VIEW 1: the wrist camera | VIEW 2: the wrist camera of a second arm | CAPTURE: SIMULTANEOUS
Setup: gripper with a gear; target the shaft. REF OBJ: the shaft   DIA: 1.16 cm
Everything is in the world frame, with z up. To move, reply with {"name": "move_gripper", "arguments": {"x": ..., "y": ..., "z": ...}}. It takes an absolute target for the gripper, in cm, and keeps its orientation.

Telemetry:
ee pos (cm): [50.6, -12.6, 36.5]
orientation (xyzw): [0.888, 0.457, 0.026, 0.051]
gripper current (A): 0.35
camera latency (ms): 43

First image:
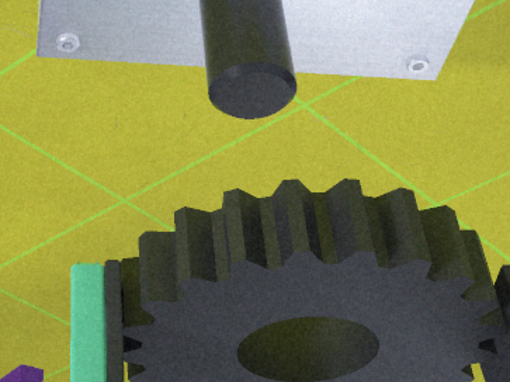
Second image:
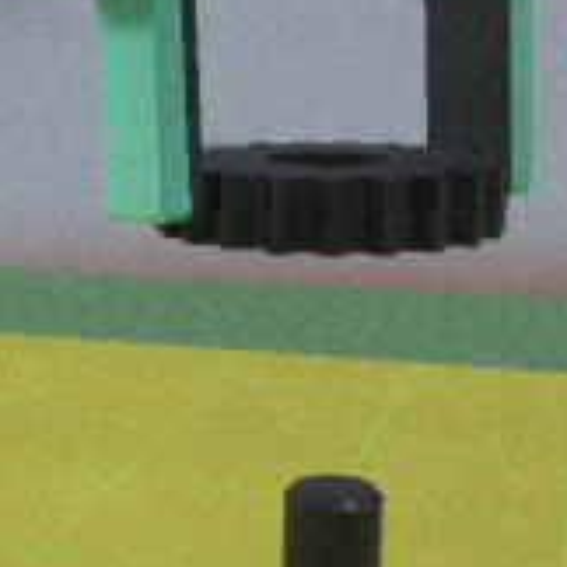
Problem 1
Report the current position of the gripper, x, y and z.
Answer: [50.6, -12.6, 36.5]
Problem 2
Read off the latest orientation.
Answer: [0.888, 0.457, 0.026, 0.051]
